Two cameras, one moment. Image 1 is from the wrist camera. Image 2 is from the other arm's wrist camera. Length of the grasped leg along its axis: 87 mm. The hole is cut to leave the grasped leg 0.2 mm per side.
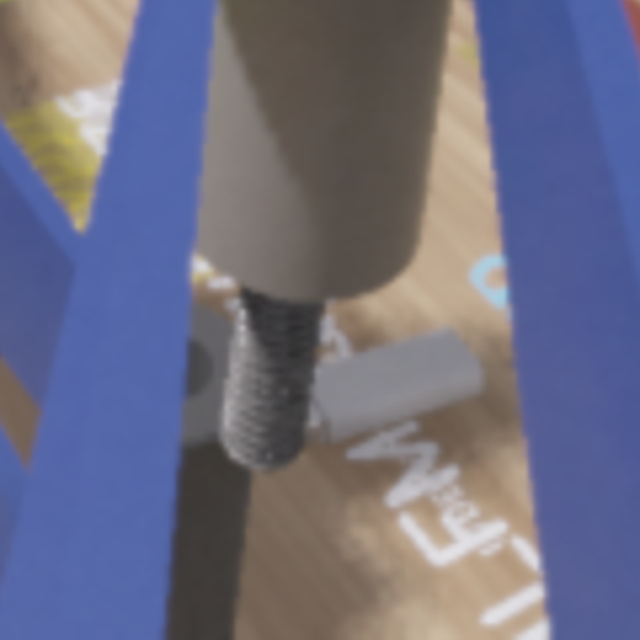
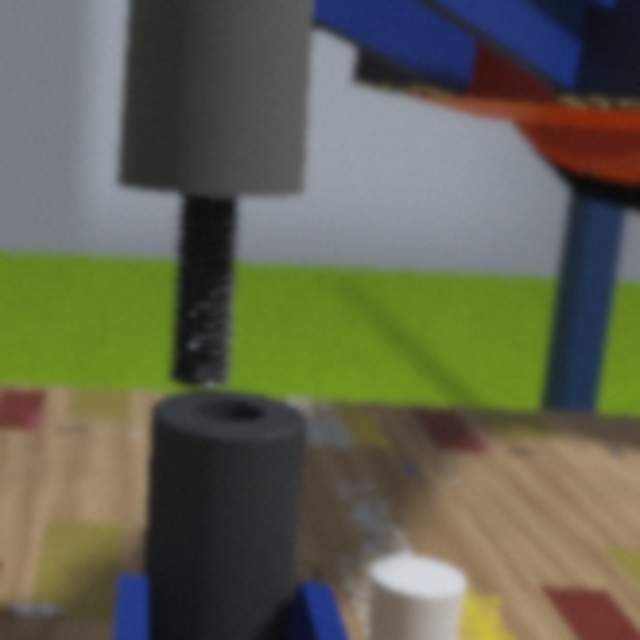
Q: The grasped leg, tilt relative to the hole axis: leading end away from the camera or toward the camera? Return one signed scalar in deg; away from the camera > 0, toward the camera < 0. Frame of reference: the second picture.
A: -2

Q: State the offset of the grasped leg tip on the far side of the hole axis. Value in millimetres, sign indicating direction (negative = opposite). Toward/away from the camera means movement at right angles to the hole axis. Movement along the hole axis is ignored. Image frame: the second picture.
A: 11.1

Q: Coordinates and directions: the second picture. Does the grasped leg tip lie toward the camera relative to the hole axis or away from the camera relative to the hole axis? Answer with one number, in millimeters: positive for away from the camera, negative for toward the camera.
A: 11.1
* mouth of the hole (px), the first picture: (170, 365)
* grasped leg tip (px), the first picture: (262, 437)
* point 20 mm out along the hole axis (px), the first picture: (190, 178)
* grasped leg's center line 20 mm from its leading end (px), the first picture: (289, 246)
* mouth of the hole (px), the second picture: (229, 411)
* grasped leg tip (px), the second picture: (199, 381)
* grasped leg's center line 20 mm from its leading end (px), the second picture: (208, 220)
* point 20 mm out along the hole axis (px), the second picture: (241, 239)
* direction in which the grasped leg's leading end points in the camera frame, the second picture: [-0.04, 0.97, 0.23]
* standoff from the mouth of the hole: 0.3 mm
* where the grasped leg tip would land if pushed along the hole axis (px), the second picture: (199, 383)
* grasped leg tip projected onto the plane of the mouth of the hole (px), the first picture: (261, 439)
